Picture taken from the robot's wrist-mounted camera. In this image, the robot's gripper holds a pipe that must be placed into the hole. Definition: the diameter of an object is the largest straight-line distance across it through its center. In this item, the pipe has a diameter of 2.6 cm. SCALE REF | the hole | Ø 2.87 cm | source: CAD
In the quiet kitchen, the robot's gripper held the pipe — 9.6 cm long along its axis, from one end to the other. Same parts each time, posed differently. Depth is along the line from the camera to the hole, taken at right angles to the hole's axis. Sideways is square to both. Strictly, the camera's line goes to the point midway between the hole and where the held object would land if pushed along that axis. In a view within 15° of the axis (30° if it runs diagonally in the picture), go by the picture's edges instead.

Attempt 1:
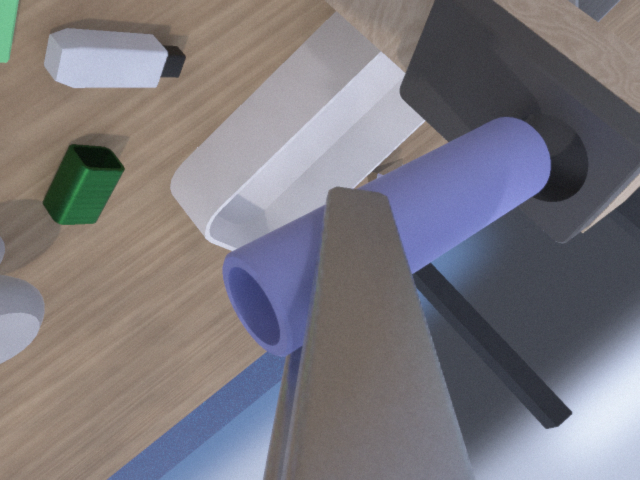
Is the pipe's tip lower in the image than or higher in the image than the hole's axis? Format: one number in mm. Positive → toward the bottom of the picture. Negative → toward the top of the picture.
-5
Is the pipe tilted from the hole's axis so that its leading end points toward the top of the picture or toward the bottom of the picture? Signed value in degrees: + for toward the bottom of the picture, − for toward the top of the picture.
0.0
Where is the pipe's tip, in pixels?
(511, 158)
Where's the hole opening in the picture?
(543, 159)

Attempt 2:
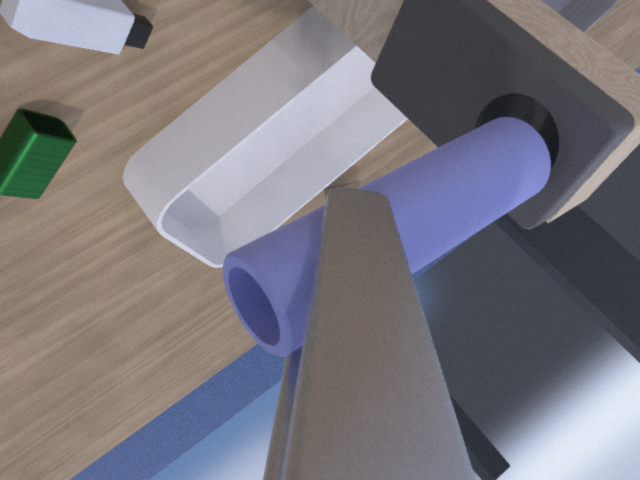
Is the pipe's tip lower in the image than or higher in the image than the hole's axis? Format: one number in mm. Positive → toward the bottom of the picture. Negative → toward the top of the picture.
5
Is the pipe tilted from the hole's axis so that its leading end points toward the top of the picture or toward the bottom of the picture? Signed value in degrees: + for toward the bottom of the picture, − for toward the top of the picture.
-4.0
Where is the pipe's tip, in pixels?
(511, 158)
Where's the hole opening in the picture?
(514, 140)

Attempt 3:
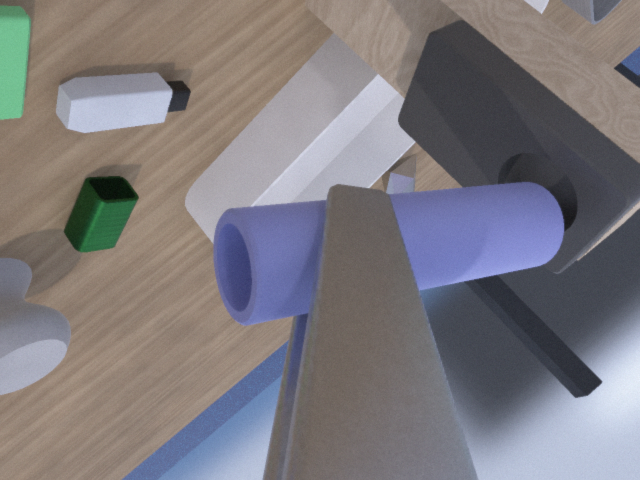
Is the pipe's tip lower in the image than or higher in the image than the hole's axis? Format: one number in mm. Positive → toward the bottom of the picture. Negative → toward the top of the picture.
6
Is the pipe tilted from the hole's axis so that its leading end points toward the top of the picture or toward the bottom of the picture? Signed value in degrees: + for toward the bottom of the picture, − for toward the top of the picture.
18.3
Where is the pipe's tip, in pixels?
(526, 224)
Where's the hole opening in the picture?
(535, 195)

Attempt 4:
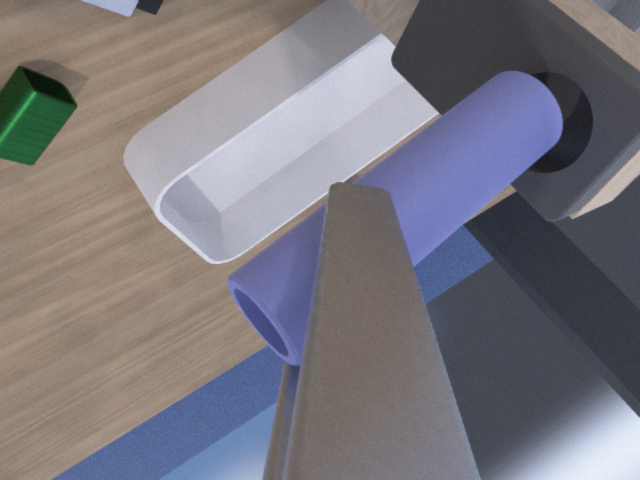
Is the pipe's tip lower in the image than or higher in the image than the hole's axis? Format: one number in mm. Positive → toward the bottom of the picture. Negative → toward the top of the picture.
-4
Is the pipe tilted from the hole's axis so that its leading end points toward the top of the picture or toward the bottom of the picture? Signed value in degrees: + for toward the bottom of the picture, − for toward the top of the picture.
-21.2
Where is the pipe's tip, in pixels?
(521, 113)
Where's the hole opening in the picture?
(542, 123)

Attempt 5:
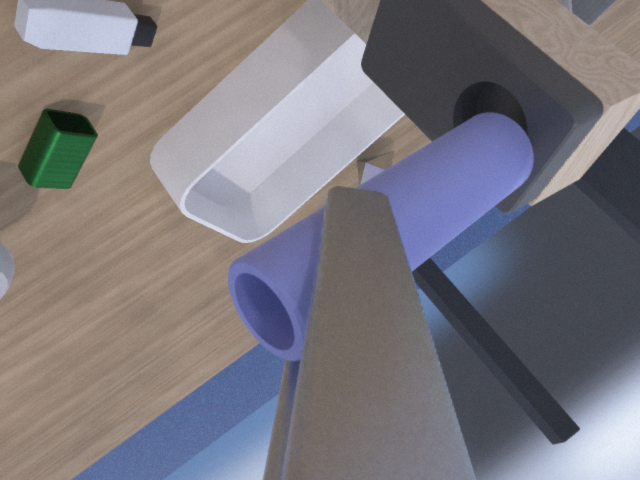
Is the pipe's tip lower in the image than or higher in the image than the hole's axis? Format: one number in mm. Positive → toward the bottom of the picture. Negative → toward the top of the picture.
8
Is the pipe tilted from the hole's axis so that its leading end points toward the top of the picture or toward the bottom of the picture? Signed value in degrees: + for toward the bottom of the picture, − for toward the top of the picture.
-6.0
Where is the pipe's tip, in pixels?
(494, 152)
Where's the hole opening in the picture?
(488, 127)
